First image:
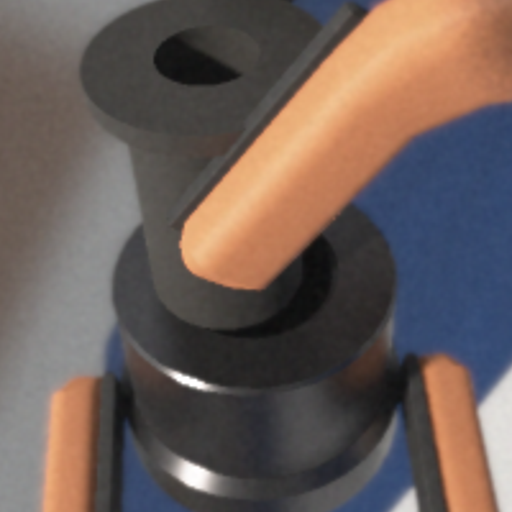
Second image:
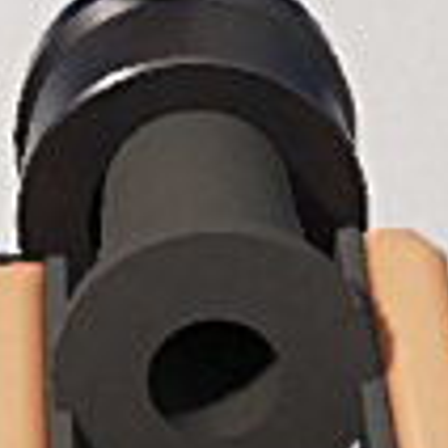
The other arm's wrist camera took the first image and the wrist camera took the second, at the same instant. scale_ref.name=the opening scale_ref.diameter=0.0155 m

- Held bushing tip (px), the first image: (227, 269)
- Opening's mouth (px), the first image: (253, 269)
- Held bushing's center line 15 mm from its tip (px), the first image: (216, 153)
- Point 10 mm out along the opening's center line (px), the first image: (248, 195)
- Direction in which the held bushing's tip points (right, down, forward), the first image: [0.05, 0.73, 0.68]
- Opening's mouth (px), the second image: (193, 226)
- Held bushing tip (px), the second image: (197, 198)
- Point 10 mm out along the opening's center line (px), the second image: (199, 290)
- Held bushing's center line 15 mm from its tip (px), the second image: (206, 295)
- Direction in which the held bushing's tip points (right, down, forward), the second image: [-0.03, -0.28, 0.96]
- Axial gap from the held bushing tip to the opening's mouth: 0.2 mm
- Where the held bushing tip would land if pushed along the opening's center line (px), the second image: (196, 197)
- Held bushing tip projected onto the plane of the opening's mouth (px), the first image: (227, 270)

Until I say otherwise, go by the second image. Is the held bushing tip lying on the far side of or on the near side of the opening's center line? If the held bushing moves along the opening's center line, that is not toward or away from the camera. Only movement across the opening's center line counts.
Near side

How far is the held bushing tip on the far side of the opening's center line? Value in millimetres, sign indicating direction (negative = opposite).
-2.5

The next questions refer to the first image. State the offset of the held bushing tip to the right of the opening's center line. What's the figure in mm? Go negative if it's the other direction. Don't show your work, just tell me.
-2.5

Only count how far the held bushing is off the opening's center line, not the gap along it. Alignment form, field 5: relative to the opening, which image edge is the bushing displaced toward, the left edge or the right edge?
Left edge
